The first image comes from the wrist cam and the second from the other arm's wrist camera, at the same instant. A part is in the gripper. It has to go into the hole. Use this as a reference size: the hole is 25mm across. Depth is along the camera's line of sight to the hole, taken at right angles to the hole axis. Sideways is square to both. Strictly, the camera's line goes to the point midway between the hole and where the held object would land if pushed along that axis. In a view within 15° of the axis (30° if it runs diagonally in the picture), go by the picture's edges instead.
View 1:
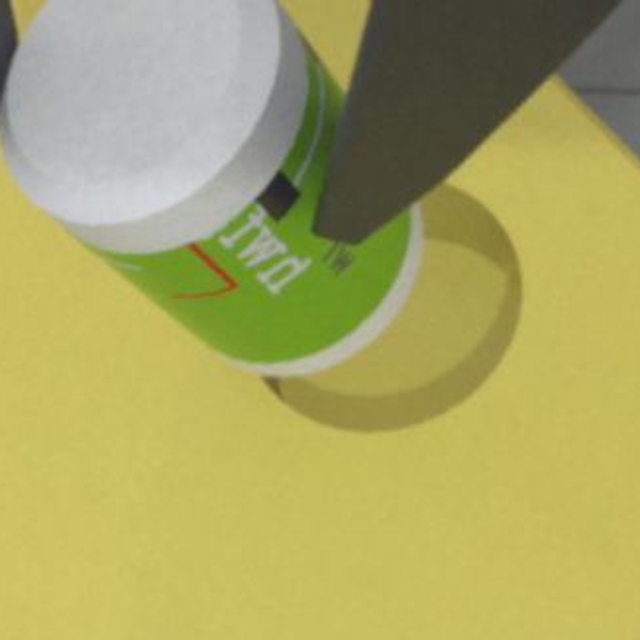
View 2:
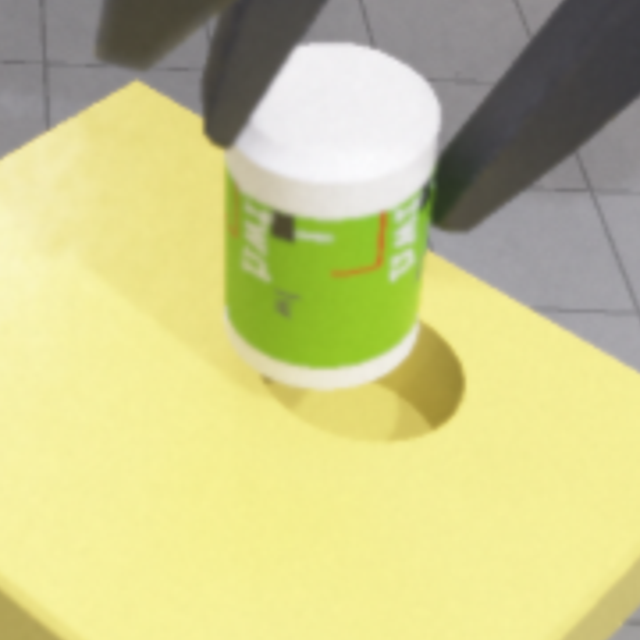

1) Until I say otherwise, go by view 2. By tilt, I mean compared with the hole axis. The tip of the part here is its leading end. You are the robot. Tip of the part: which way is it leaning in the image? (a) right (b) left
a
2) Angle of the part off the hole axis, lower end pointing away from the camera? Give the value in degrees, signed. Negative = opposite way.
5
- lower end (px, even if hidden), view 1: (308, 264)
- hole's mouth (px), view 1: (379, 300)
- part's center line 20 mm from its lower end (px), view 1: (210, 160)
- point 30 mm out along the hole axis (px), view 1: (303, 128)
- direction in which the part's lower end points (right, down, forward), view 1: [0.45, 0.28, 0.85]
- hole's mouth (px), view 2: (360, 366)
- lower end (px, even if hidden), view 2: (319, 330)
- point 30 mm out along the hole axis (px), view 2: (415, 166)
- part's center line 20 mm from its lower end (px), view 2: (326, 203)
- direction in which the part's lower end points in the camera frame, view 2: [0.10, 0.69, 0.71]
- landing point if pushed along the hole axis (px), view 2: (312, 359)
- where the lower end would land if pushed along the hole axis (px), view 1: (319, 286)
